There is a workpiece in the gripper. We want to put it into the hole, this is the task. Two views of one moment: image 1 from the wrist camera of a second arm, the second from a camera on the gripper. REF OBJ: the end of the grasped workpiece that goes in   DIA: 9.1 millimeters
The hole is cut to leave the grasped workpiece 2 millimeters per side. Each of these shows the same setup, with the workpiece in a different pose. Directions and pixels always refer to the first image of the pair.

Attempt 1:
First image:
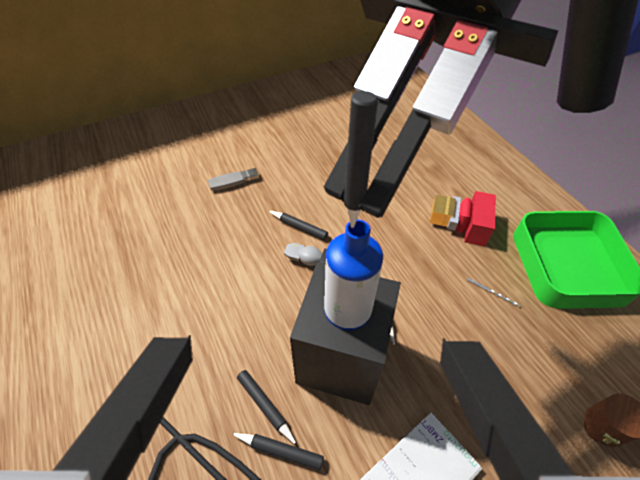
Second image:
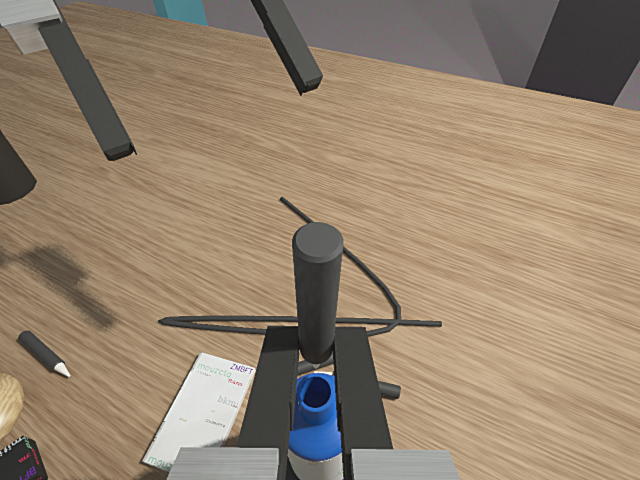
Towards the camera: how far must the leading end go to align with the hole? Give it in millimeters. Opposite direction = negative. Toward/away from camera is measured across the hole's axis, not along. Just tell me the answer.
-6.2
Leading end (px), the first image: (352, 226)
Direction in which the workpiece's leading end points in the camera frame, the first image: [-0.01, 0.66, 0.75]
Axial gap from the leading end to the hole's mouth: 9.1 mm

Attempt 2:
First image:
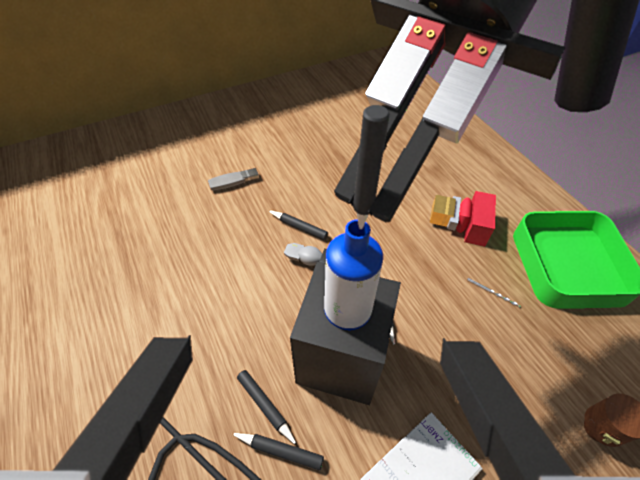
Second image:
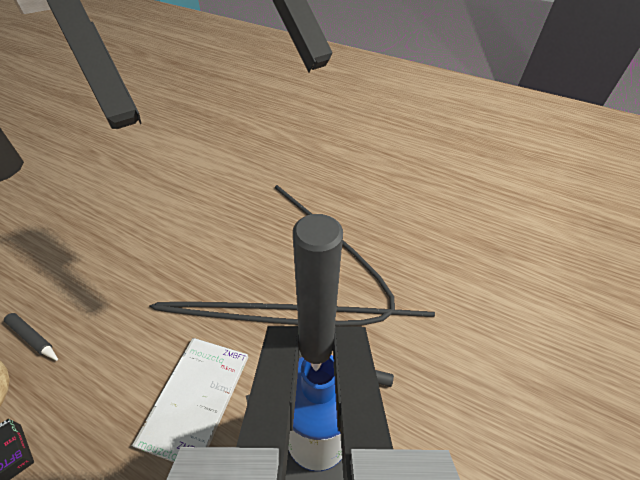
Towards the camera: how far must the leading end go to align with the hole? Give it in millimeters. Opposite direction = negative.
-0.4
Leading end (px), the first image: (360, 227)
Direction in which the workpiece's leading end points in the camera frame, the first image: [-0.01, 0.60, 0.80]
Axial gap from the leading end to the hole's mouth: 1.5 mm

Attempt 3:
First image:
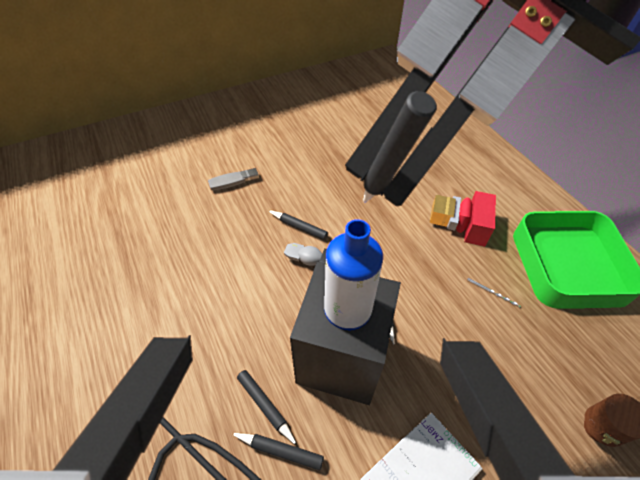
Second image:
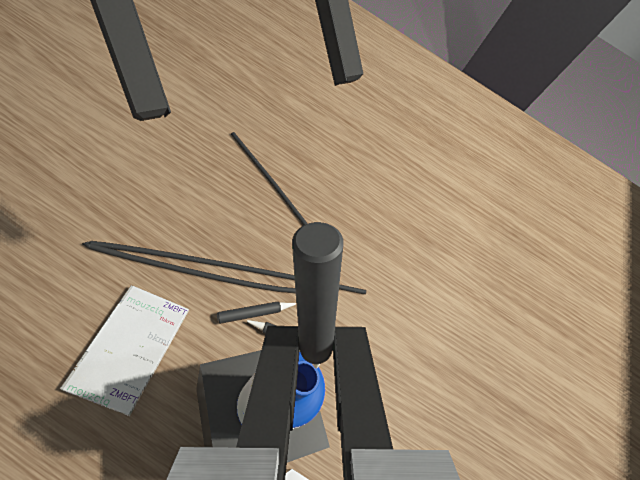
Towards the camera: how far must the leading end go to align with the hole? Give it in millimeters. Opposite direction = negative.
-0.5
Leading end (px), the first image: (364, 201)
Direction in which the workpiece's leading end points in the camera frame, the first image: [-0.17, 0.36, 0.92]
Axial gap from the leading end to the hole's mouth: 26.1 mm

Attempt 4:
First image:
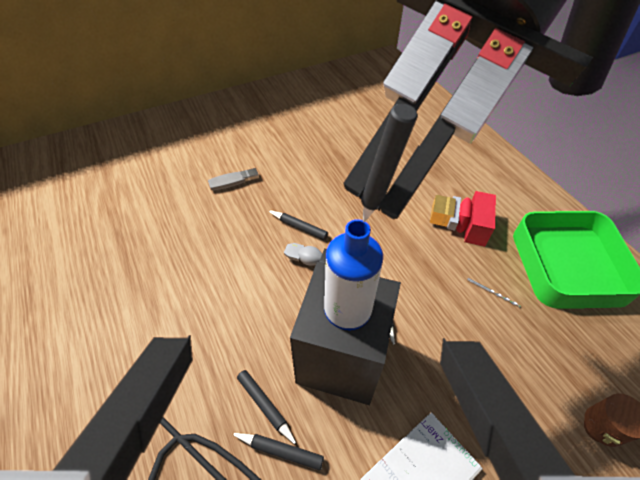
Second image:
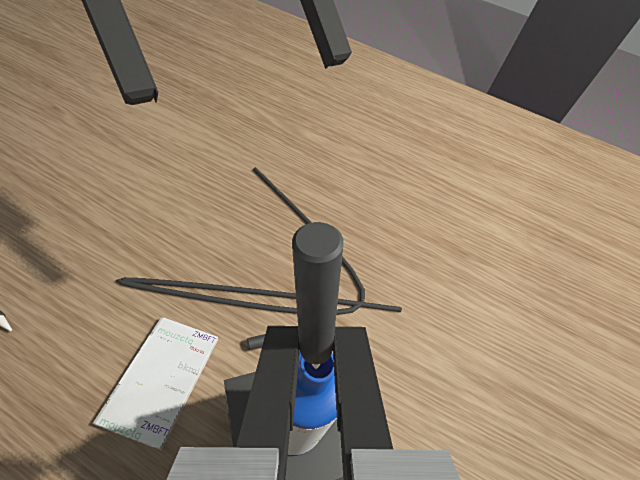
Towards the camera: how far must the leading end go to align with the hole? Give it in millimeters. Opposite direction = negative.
2.2
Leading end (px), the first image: (364, 220)
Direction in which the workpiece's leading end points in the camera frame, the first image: [-0.13, 0.53, 0.84]
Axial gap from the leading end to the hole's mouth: 5.7 mm

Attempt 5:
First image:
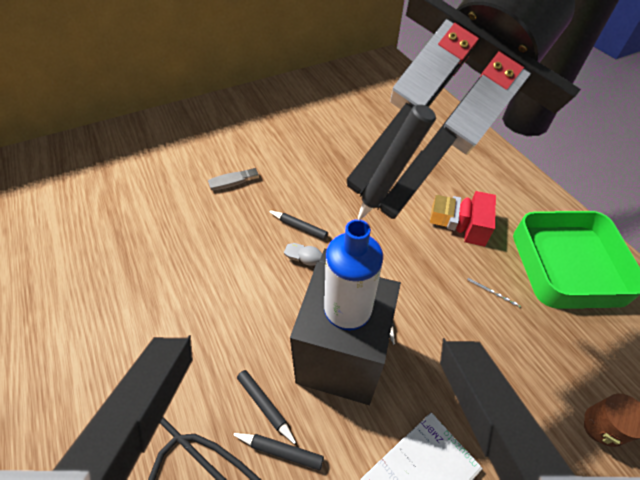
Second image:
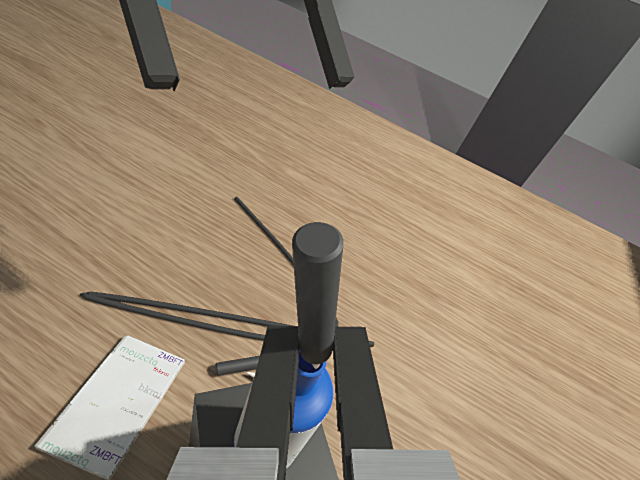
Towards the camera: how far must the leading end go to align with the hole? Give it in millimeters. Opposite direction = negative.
5.3
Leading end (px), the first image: (359, 219)
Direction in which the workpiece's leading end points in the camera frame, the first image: [-0.29, 0.55, 0.78]
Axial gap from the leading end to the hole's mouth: 3.0 mm
